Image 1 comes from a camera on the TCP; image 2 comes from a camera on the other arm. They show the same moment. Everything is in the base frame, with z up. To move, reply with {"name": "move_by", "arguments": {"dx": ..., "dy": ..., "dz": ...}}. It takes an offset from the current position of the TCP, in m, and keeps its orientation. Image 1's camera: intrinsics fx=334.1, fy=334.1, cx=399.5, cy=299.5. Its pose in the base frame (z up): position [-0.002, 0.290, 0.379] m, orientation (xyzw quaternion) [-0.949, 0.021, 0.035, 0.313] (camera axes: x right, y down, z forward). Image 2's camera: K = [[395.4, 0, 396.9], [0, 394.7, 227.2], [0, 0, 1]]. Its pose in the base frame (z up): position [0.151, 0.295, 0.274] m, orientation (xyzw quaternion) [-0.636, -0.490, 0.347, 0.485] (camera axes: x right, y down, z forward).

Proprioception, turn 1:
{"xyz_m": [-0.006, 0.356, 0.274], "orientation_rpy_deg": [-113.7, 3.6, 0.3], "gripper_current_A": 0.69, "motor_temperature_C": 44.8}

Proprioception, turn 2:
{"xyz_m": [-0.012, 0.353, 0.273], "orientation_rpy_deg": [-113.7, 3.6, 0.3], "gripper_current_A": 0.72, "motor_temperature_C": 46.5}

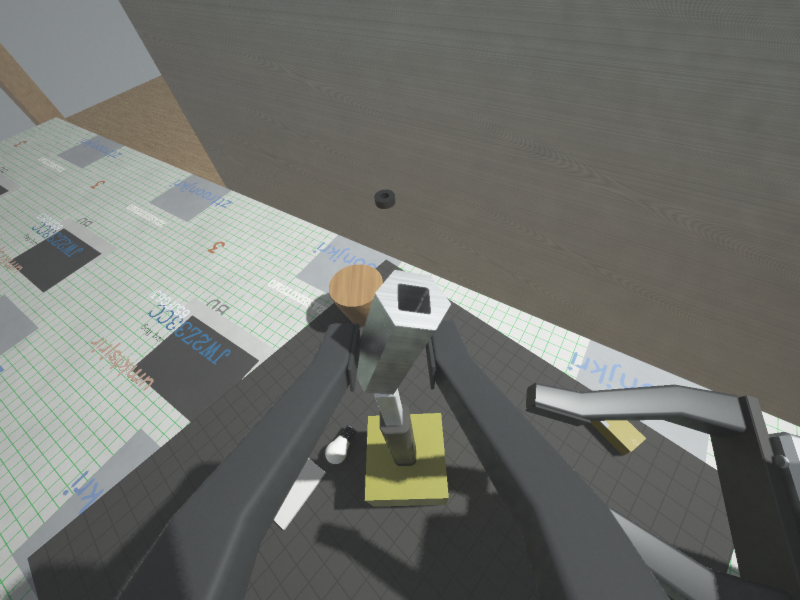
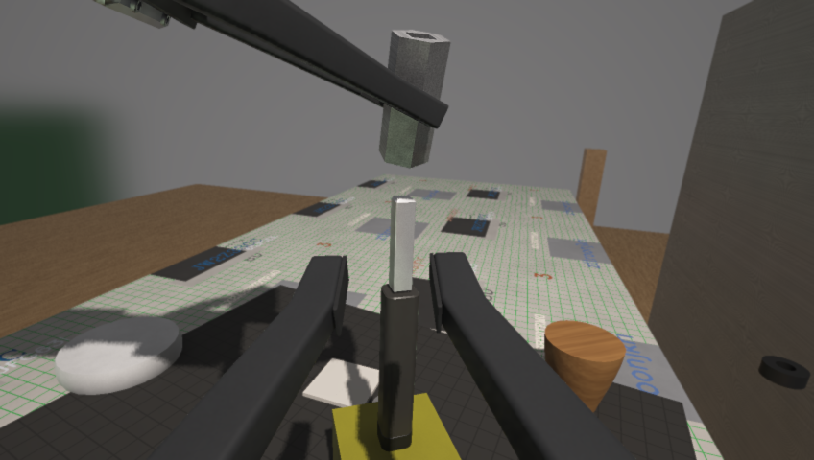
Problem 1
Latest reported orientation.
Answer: [-113.7, 3.6, 0.3]

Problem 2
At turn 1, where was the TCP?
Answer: [-0.006, 0.356, 0.274]
